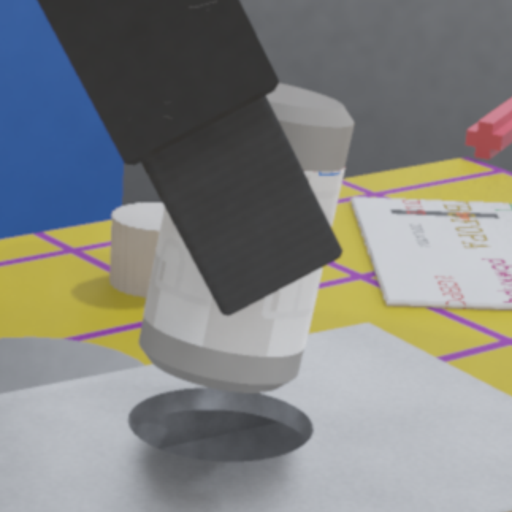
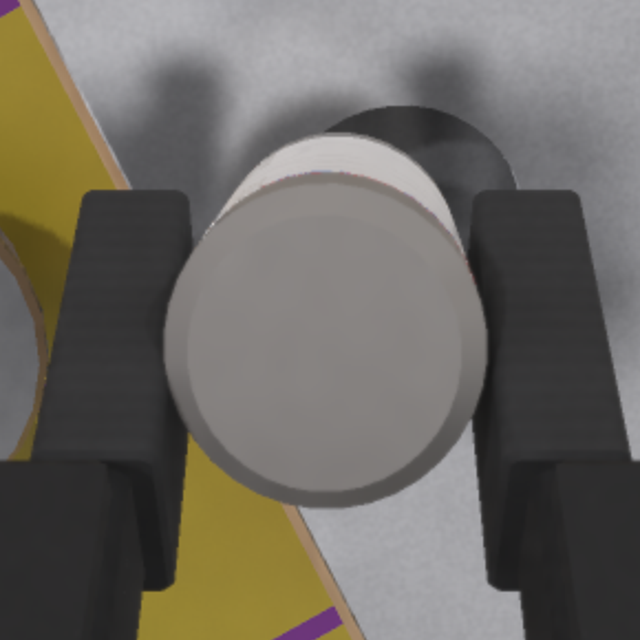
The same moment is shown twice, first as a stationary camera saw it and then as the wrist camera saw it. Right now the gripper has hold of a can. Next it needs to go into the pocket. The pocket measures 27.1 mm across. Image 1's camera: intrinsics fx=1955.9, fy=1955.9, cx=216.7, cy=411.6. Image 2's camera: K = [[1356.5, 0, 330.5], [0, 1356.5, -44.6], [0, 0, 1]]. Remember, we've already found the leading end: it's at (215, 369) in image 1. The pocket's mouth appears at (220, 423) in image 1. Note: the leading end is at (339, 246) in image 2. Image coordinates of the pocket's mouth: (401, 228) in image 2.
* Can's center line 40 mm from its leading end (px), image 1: (271, 103)
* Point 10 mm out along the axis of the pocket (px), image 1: (224, 359)
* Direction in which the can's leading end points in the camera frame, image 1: [-0.20, 0.93, 0.30]
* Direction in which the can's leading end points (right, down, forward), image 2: [0.03, 0.03, 1.00]
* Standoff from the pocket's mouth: 5.6 mm
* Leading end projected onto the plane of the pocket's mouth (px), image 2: (336, 229)
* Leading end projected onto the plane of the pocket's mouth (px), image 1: (213, 404)

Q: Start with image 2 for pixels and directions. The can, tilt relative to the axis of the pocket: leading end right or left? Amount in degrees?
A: Right, 2°

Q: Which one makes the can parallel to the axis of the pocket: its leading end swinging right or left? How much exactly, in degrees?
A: Left, 2°

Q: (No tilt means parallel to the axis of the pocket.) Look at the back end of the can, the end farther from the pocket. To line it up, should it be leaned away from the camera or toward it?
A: Away

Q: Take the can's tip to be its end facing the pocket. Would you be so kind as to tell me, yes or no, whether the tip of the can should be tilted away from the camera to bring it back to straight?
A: No

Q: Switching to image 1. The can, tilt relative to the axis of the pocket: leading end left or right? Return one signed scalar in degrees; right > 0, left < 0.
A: -8

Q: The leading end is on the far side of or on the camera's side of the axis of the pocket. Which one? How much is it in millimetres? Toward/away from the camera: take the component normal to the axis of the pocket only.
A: Far side, 6.8 mm

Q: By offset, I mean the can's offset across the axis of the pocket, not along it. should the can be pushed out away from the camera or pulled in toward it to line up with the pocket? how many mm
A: pulled in toward the camera, 6.8 mm
